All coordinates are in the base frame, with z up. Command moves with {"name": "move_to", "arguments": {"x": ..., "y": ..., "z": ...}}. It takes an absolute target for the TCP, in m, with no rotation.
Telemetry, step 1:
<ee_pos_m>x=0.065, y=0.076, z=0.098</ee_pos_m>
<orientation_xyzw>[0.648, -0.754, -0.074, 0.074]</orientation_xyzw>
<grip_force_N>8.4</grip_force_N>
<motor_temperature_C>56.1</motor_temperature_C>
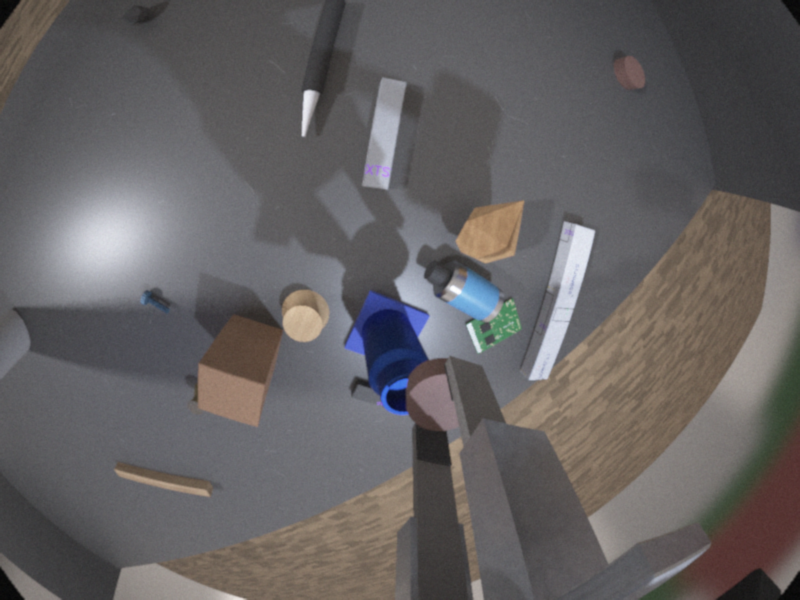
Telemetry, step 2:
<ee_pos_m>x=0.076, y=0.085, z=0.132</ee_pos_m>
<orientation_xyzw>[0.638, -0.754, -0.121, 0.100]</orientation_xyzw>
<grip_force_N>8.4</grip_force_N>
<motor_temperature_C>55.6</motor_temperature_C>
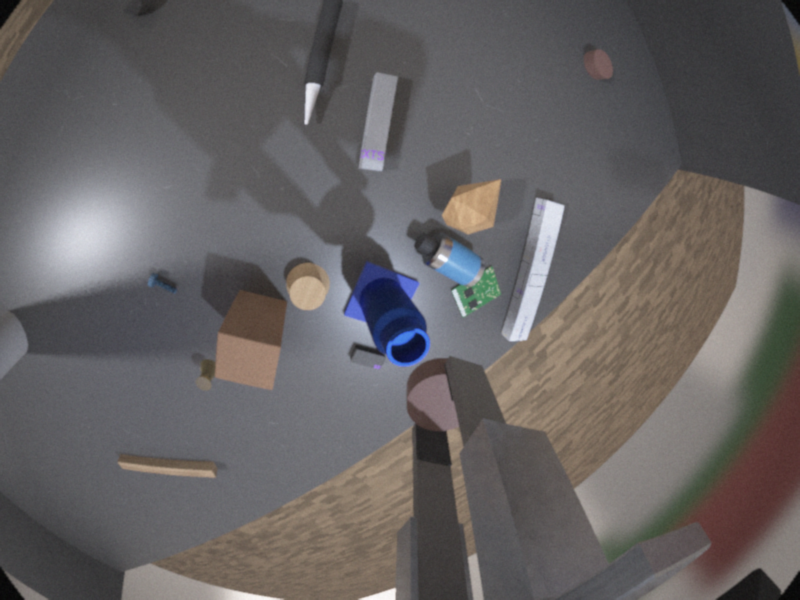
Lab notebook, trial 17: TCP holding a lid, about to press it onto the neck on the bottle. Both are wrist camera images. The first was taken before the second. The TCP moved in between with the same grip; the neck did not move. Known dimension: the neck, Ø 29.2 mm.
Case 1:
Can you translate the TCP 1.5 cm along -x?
{"name": "move_to", "arguments": {"x": 0.061, "y": 0.085, "z": 0.132}}

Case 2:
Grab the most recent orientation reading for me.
[0.638, -0.754, -0.121, 0.100]

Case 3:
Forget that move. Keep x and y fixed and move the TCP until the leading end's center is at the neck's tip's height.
{"name": "move_to", "arguments": {"x": 0.076, "y": 0.085, "z": 0.090}}

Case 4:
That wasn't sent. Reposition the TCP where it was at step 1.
{"name": "move_to", "arguments": {"x": 0.065, "y": 0.076, "z": 0.098}}
